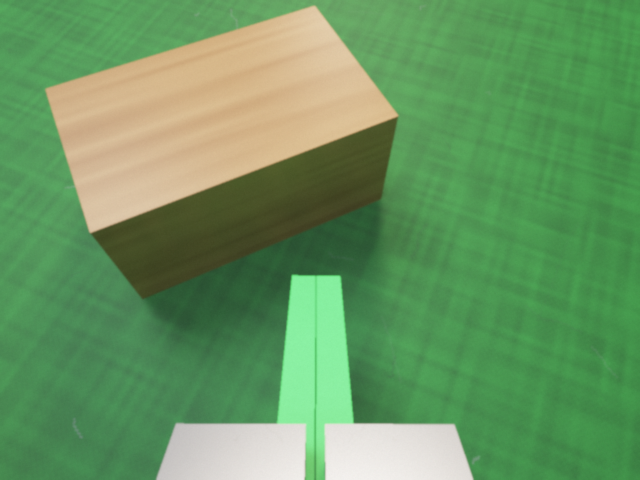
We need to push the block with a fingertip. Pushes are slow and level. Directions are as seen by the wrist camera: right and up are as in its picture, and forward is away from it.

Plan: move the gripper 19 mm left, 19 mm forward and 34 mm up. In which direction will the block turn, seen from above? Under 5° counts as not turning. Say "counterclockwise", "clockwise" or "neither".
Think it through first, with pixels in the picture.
The push goes from [315, 315] to [243, 171].
In the picture, it goes mostly up.
The center of mass is at [230, 149].
The push's line passes through the center of mass.
Pushing up, through the center of mass, slides it with almost no turn.
Answer: neither

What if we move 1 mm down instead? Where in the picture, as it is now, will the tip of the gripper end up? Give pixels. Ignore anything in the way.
[315, 321]

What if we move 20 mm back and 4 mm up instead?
[315, 310]

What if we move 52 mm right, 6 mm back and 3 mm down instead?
[574, 336]

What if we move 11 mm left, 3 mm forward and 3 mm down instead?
[264, 328]

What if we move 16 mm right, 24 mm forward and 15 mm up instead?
[375, 246]
